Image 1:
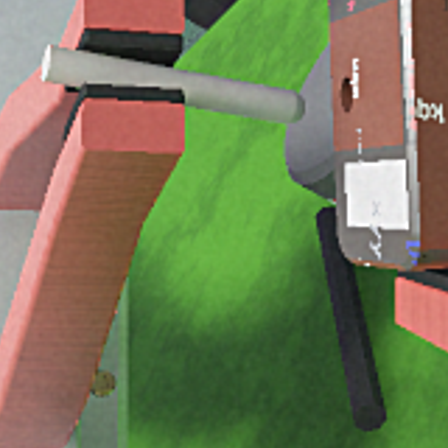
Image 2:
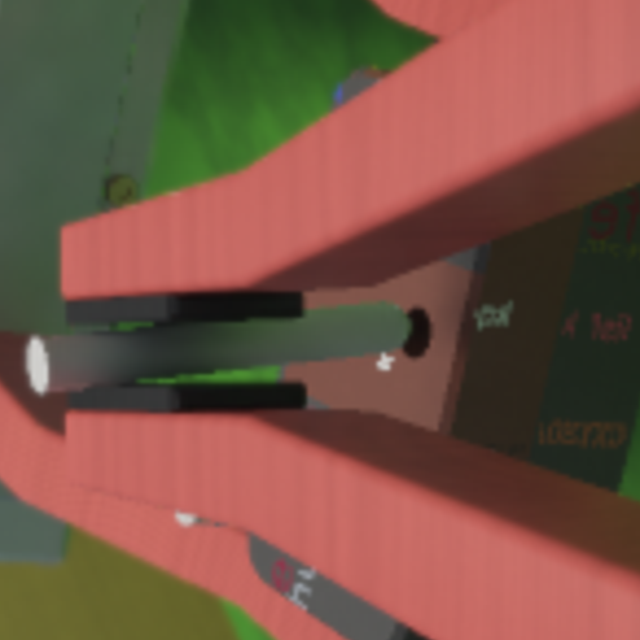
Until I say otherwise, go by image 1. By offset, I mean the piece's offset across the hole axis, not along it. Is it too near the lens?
No
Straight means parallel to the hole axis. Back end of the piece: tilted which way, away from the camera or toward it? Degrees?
Toward the camera, 3.6°
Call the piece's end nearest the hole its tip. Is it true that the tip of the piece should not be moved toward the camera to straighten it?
No
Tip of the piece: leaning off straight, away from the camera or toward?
Away
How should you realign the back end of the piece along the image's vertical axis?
Tilt it down
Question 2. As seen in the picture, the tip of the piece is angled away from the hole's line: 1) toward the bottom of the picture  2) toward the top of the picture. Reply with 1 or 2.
1
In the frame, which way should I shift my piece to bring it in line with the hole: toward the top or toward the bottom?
top
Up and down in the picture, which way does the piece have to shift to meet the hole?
Up
